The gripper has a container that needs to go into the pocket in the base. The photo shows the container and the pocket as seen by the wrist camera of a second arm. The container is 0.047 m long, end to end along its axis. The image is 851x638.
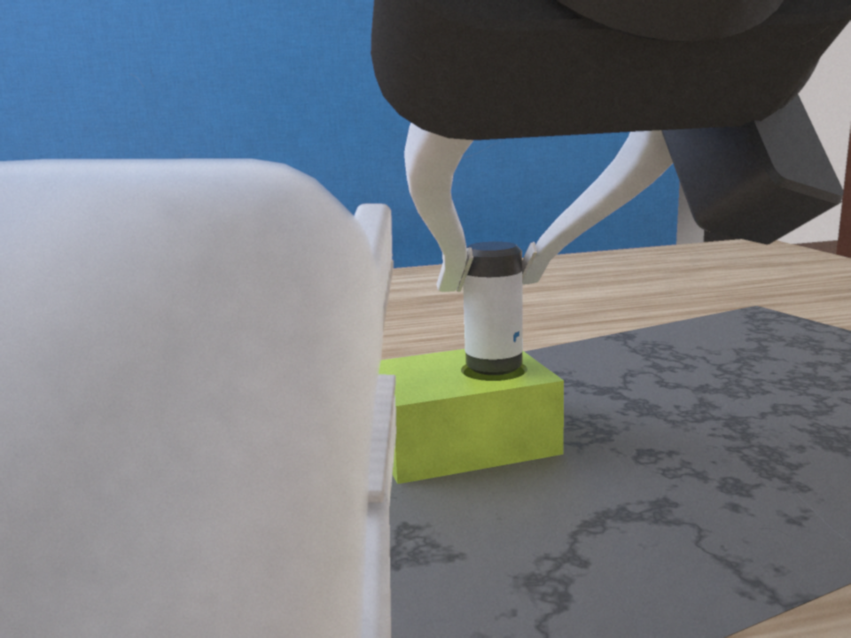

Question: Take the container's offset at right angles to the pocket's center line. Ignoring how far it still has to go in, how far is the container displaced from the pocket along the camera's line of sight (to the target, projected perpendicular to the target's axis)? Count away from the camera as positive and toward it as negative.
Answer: +1.9 mm
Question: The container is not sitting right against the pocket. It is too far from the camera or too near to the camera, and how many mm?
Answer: Too far from the camera, by 1.9 mm.
